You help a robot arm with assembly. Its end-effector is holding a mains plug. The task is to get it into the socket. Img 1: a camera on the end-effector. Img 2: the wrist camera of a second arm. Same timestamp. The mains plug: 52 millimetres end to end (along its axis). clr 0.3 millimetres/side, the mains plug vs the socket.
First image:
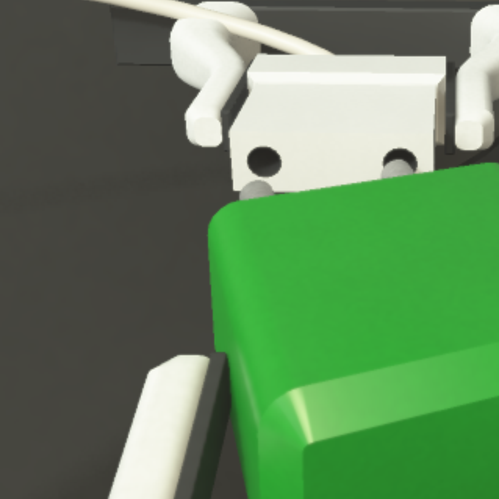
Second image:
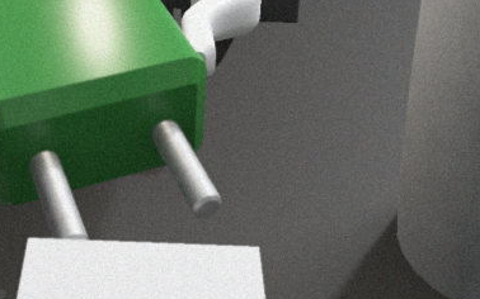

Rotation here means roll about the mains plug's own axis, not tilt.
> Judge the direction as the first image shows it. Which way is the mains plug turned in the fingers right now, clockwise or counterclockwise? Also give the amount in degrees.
0.2° clockwise
